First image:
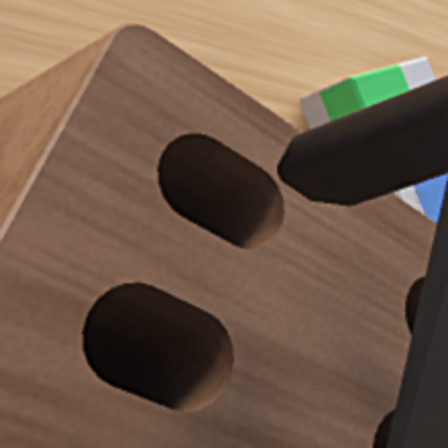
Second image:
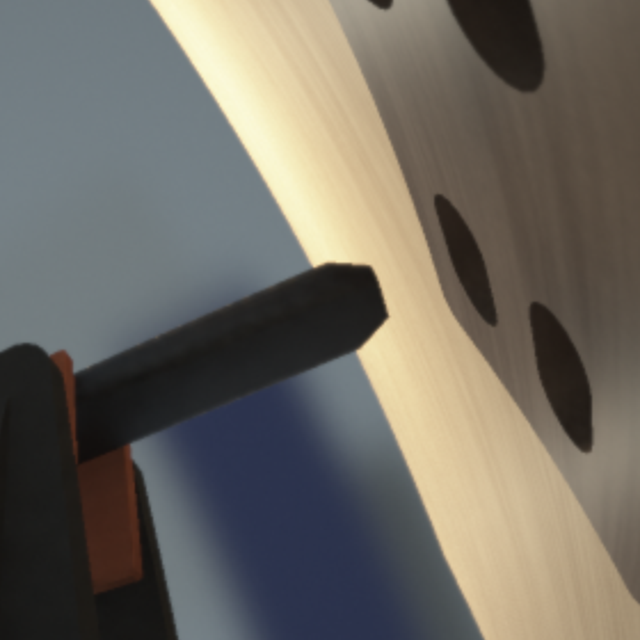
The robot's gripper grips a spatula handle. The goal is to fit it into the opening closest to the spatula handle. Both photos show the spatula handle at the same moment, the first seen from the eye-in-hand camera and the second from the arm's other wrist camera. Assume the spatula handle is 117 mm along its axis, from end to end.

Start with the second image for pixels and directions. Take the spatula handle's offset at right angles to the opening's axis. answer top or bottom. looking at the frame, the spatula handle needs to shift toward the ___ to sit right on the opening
bottom
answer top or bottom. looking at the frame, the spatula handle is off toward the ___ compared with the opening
top
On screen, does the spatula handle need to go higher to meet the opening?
No
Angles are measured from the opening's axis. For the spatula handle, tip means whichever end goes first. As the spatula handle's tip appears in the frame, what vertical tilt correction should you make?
Tip tilted up
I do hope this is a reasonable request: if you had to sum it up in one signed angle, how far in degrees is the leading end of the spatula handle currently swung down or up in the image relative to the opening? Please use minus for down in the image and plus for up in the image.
-5°
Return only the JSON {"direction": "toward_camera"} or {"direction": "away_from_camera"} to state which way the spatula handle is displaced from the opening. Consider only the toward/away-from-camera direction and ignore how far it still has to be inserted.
{"direction": "toward_camera"}
